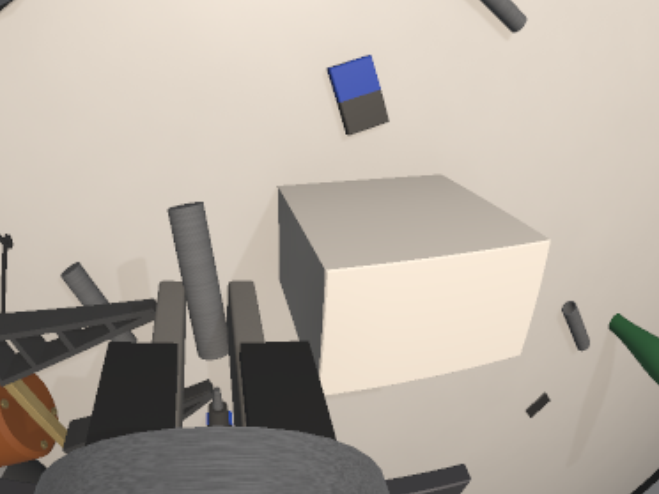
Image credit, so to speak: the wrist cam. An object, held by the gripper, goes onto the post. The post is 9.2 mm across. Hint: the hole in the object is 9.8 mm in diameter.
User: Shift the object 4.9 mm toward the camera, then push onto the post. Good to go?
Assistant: No. That move goes the wrong way. Tilt the object's rear end 7° right and 12° toward the camera, pivoting on its leading end. Move the object 4.9 mm away from the camera. Then slide it straight on.
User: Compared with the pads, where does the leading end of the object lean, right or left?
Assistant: right
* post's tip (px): (216, 389)
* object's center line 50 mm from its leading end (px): (188, 221)
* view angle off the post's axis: 48°
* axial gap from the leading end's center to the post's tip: 23.0 mm
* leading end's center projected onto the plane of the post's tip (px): (217, 397)
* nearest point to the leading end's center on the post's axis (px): (214, 344)
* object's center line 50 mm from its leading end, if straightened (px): (207, 227)
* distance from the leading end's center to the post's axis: 4.9 mm
